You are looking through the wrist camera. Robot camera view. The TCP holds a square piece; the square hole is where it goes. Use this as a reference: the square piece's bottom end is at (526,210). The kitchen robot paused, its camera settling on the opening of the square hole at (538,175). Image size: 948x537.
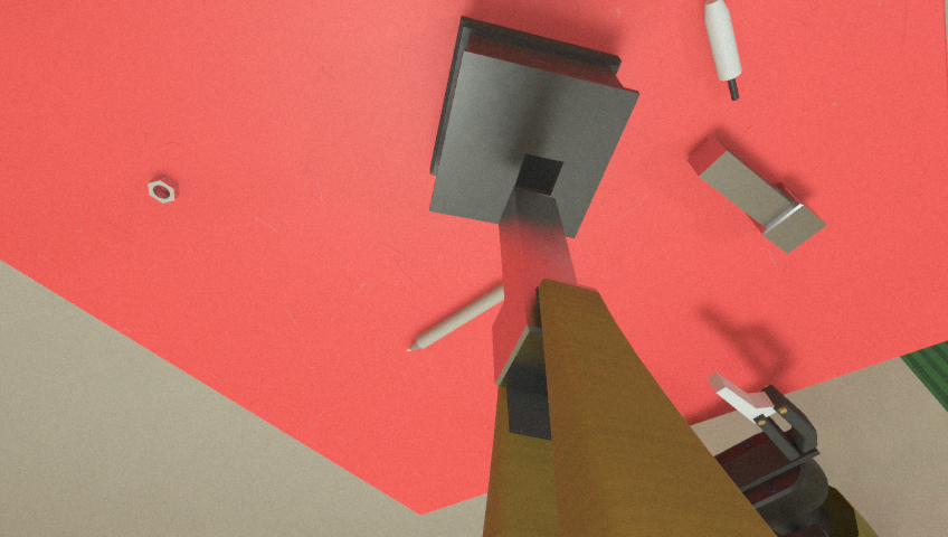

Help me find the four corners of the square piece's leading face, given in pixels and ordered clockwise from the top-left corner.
(513,186), (555,198), (538,233), (498,222)

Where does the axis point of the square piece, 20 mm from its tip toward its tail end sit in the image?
(531,239)

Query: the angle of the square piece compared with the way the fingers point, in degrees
0

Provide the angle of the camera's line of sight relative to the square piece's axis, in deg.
32

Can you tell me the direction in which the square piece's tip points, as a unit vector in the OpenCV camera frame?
[0.00, -0.61, 0.79]

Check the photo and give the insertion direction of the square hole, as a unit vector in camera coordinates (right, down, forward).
[-0.02, -0.64, 0.77]

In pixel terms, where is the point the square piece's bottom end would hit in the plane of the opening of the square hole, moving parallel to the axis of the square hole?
(519,170)

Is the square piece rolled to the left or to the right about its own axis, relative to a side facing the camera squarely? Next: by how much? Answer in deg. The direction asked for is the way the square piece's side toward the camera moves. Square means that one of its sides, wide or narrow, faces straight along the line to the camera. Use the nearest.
30° right

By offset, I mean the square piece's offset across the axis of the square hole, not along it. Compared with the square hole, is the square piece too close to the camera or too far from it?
Too close

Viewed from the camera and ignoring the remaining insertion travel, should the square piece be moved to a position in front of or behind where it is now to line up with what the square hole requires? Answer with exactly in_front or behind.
behind

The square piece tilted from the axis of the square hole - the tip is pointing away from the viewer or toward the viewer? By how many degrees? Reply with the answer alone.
2° away

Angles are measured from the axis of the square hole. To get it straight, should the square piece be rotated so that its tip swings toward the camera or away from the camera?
Toward the camera

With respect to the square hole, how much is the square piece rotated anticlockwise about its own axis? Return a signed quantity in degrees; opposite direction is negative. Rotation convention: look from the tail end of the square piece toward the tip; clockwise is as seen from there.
-5

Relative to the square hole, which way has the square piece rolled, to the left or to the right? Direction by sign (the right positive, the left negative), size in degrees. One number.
5

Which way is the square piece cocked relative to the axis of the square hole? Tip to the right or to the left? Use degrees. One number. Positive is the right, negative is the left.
0

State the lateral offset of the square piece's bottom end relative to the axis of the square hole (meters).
0.0091
